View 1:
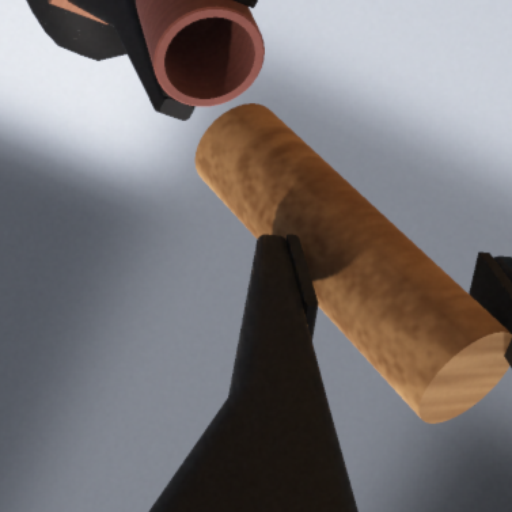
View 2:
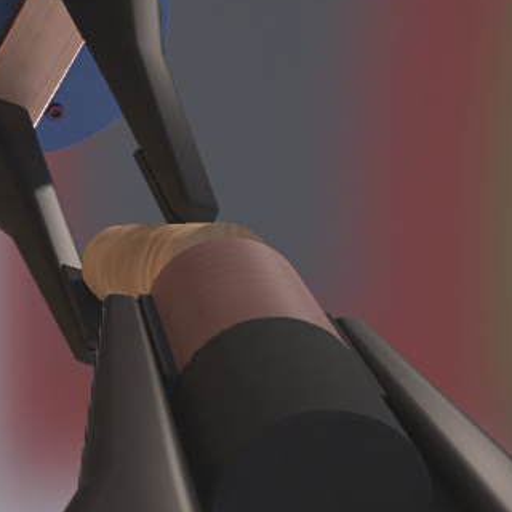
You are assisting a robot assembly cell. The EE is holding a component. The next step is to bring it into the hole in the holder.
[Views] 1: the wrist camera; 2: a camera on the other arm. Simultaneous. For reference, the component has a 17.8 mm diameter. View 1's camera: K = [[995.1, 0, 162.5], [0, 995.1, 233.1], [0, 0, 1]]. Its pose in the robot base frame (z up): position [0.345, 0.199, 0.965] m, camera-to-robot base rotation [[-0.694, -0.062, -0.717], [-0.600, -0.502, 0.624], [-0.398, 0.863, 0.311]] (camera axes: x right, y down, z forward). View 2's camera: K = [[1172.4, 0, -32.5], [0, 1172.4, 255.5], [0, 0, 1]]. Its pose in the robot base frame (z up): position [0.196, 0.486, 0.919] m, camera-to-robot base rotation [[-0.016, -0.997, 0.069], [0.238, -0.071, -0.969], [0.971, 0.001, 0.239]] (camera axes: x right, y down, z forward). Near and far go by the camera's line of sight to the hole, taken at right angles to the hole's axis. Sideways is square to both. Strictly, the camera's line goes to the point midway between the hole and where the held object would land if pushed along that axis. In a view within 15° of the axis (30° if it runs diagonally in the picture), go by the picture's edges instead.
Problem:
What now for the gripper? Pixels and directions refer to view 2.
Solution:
Tilt the component's back end 16.0 degrees to the right and 13.1 degrees toward the viewer, pivoting on its tip. Shift the component 1.9 mm to the left and 5.1 mm toward the viewer. Then push it straight in.
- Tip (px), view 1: [236, 145]
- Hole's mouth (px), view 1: [209, 59]
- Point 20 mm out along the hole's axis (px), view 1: [230, 113]
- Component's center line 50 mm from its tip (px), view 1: [410, 320]
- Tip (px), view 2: [222, 278]
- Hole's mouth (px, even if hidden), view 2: [224, 311]
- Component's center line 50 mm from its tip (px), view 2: [138, 268]
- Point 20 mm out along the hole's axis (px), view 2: [200, 262]
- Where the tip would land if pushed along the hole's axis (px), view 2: [251, 335]
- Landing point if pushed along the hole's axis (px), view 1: [213, 82]
